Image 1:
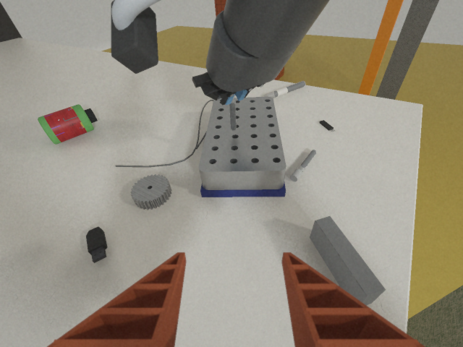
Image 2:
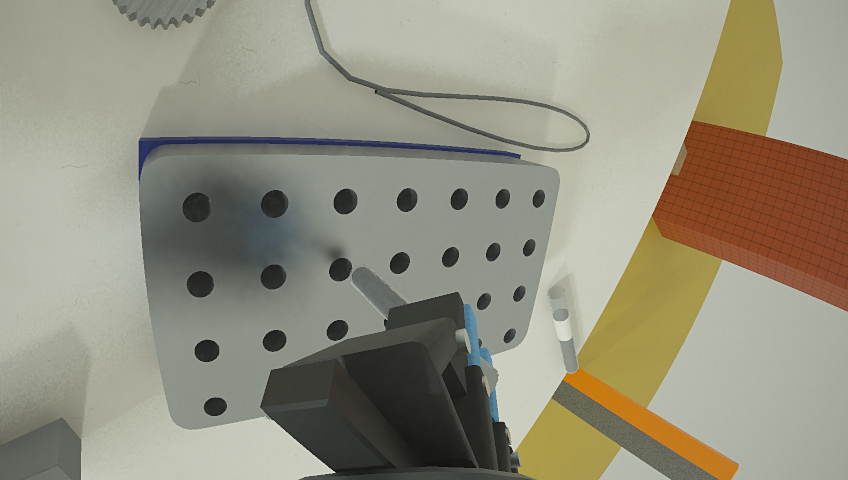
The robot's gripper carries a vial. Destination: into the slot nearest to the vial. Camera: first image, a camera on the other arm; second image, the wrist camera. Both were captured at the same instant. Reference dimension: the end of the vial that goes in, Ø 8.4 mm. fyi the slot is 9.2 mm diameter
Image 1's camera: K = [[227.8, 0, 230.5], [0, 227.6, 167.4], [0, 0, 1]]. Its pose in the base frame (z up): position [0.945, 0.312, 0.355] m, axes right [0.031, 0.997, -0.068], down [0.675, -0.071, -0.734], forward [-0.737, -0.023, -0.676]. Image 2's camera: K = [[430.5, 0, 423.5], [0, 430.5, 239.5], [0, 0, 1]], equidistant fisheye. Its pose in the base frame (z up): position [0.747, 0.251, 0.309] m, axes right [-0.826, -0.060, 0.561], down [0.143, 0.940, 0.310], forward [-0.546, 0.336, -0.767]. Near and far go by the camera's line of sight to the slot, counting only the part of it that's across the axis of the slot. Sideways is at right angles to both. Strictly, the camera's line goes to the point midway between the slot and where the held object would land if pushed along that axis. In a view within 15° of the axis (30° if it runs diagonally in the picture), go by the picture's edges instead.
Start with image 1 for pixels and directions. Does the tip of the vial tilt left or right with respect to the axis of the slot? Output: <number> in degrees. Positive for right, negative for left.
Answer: -1.0
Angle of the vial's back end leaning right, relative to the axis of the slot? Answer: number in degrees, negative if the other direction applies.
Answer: 1.0
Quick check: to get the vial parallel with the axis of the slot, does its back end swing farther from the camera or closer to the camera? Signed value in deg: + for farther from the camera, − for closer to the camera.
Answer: 1.7
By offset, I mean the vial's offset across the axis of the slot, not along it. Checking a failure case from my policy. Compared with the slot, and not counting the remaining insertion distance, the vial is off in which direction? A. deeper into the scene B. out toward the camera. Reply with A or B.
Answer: A
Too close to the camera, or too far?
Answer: Too far.
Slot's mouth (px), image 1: (235, 136)
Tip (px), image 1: (233, 129)
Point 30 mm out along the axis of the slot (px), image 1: (233, 116)
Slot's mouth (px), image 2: (340, 269)
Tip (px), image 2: (359, 274)
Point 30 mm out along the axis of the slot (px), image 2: (380, 305)
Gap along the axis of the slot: 10 mm
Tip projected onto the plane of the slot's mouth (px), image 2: (347, 264)
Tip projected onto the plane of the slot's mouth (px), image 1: (234, 135)
